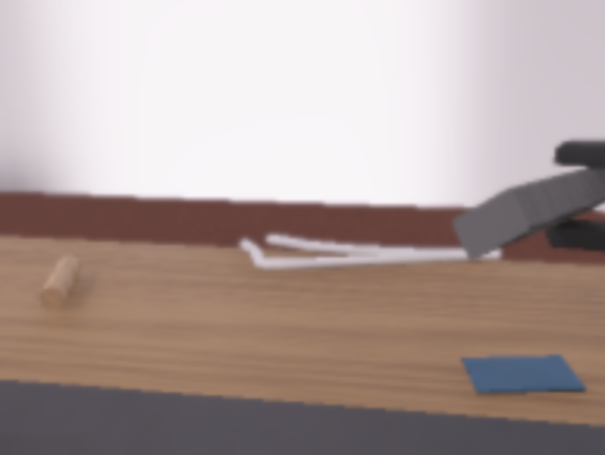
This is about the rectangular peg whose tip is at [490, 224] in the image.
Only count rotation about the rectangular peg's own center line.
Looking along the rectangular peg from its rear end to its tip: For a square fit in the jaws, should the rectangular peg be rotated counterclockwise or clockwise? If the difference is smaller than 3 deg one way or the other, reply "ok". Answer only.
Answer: counterclockwise

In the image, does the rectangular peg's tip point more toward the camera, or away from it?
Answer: toward

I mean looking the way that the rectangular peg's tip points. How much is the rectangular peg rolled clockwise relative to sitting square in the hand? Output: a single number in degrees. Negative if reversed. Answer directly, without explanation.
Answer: 31

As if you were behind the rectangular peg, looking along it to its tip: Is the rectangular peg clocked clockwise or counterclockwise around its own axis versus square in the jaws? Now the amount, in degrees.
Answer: clockwise, 31 deg
